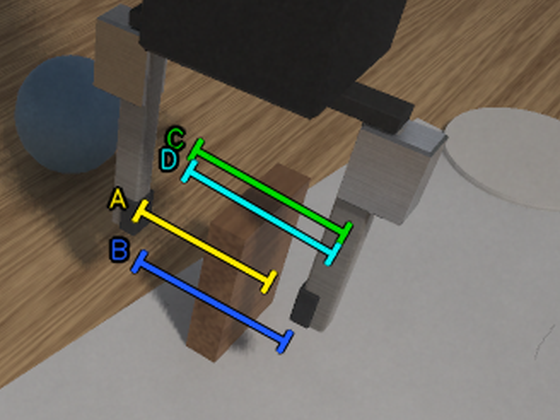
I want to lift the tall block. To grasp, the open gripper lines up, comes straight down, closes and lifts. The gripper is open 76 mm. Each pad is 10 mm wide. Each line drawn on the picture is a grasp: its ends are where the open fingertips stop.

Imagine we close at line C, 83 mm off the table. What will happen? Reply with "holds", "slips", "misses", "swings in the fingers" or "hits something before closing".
misses
